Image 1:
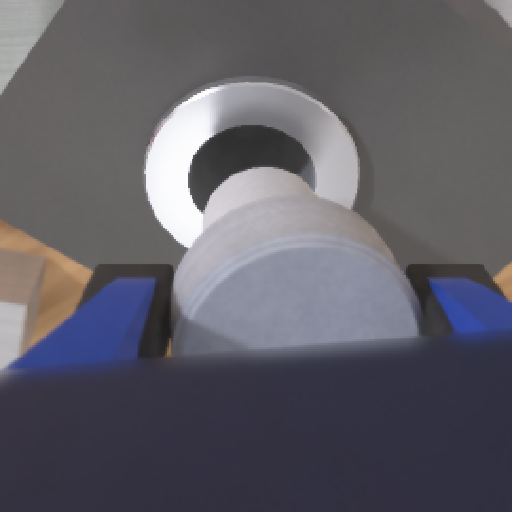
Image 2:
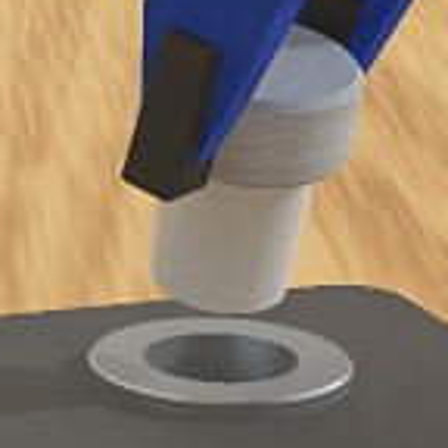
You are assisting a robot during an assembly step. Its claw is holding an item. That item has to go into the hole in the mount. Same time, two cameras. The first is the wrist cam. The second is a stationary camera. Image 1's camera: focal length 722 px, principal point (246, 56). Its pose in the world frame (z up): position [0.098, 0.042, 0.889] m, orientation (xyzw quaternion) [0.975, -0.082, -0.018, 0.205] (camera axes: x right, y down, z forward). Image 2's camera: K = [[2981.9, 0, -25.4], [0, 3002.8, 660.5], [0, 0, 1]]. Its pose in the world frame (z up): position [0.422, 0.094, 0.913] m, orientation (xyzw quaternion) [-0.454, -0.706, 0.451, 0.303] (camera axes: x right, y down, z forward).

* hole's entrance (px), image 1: (251, 181)
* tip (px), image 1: (262, 223)
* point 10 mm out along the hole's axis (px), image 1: (252, 222)
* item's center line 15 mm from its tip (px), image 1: (279, 281)
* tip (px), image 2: (218, 279)
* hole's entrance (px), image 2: (220, 357)
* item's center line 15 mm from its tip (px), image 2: (237, 167)
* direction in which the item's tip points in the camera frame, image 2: [-0.11, 0.81, 0.58]
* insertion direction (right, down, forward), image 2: [-0.02, 0.91, 0.41]
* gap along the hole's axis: 10.2 mm
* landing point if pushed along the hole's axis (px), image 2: (213, 360)
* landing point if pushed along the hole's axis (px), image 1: (261, 181)
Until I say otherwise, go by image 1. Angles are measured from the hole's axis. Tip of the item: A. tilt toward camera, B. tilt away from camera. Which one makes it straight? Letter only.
A
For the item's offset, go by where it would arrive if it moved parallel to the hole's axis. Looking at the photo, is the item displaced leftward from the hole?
No
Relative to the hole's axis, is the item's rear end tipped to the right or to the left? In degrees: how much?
right, 7°
